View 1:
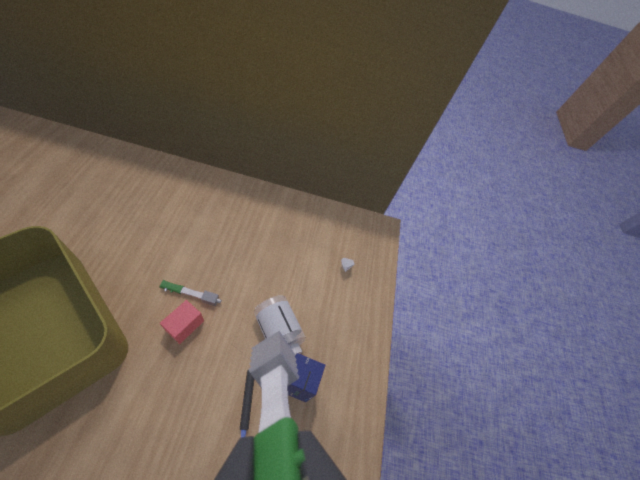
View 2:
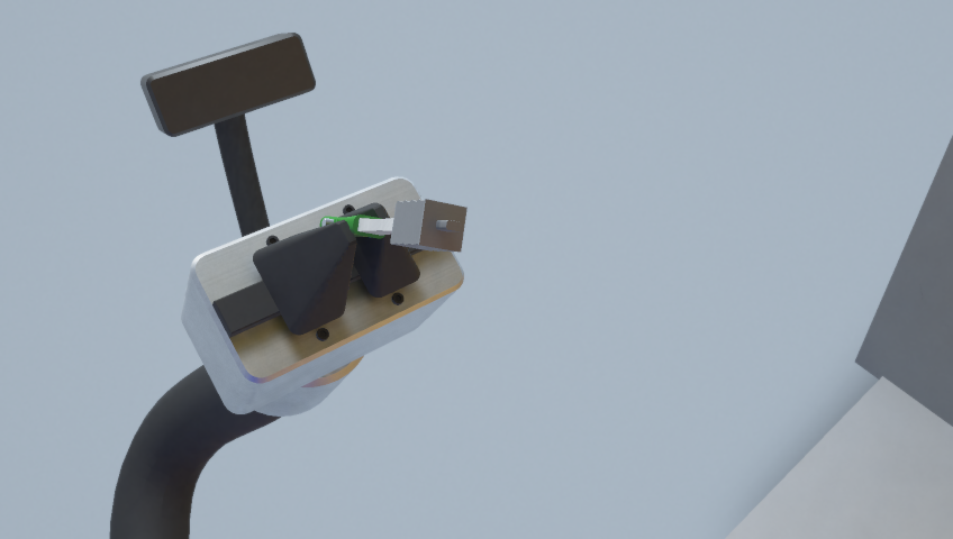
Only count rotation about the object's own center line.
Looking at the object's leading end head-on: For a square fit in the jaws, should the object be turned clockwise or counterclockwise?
Counterclockwise
